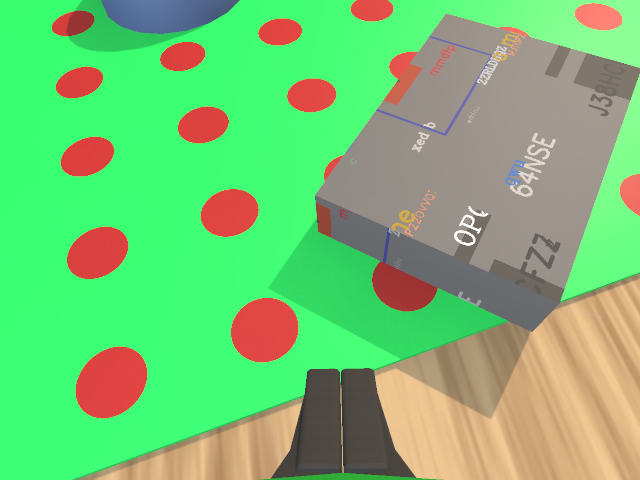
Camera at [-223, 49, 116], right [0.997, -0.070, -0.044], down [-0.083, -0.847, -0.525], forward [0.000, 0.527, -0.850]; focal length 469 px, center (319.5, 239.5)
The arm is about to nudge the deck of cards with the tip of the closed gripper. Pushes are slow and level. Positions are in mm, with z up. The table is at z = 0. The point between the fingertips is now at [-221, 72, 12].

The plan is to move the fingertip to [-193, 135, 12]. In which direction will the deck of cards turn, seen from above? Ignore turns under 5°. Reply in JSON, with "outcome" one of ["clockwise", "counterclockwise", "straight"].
{"outcome": "clockwise"}
